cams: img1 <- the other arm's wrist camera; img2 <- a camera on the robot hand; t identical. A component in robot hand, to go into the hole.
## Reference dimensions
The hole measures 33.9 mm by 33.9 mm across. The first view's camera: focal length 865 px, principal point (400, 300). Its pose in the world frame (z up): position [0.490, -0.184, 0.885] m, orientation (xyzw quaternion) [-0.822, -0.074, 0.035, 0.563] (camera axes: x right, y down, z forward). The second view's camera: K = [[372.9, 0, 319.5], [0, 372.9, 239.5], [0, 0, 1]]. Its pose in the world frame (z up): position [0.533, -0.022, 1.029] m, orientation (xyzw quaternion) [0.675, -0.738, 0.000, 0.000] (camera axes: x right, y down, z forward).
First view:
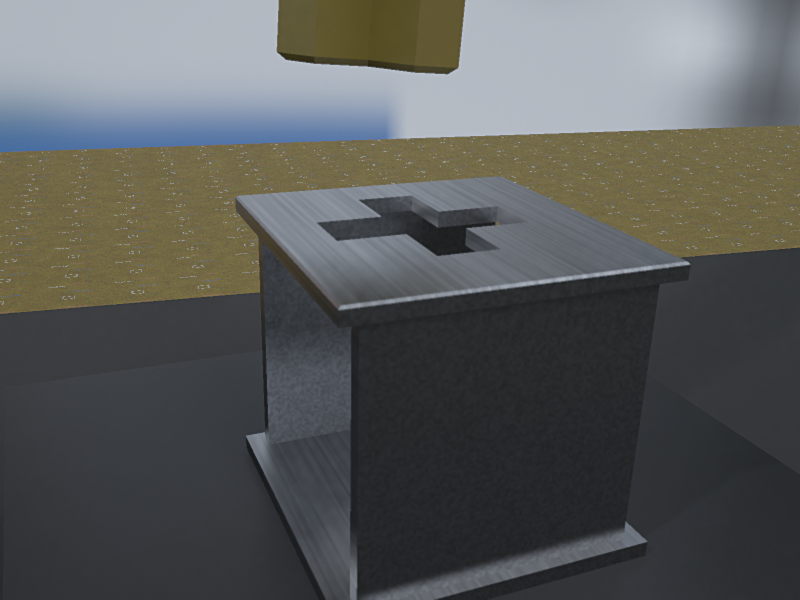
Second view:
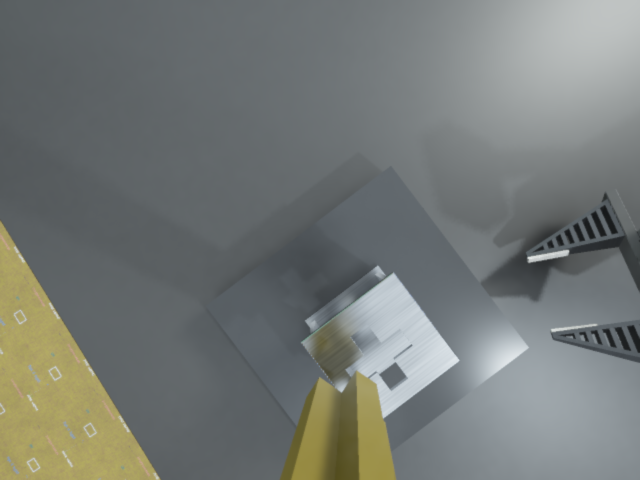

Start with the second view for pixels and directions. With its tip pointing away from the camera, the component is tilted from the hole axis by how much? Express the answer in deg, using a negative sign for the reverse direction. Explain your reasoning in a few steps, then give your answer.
If it were straight, the component would be seen about 25° from end-on
It's seen about 22° from end-on
Its back end leans 25 - 22 = 3° nearer to the camera, so its tip points further from the camera
Answer: +3

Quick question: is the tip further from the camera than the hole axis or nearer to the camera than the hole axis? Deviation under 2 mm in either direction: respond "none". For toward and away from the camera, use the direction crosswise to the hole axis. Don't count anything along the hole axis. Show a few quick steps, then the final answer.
The second view: tip at (345, 408), hole at (379, 357)
The first view: tip at (370, 65), hole at (423, 222)
Let g be the gap along the axis, d the offset away from the second view's camera, and s the offset to the right in the second view
s ≈ -21.8 mm
In the second view it looks 12.3 mm out along the axis: 0.33 g + 0.93 d + 0.16 s = 12.3
In the first view it looks 27.7 mm out along the axis: 0.96 g - 0.02 d - 0.28 s = 27.7
Solving: g = 22.7 mm, d = 8.9 mm
Answer: Further

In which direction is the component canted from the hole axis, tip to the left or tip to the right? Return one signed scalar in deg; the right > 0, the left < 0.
+4

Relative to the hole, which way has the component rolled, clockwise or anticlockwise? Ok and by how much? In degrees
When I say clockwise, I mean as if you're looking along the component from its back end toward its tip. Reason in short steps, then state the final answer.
Across its tip, its midline runs from (315, 387) to (376, 429)
Matched to the hole, that would run from (323, 378) to (367, 438)
So it's rolled about 20° anticlockwise
Answer: Anticlockwise, 20°

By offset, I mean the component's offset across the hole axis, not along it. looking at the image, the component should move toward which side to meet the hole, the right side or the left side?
the right side
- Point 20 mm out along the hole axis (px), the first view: (427, 100)
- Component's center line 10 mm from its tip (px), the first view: (374, 7)
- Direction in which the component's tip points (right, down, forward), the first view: [-0.08, 0.95, 0.29]
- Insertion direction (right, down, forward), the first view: [-0.03, 0.93, 0.36]
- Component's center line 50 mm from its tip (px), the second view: (342, 476)
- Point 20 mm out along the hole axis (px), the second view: (386, 371)
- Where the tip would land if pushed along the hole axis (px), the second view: (342, 387)
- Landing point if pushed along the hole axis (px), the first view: (368, 189)

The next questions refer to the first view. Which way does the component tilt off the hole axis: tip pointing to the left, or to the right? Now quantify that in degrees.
Left, 3°
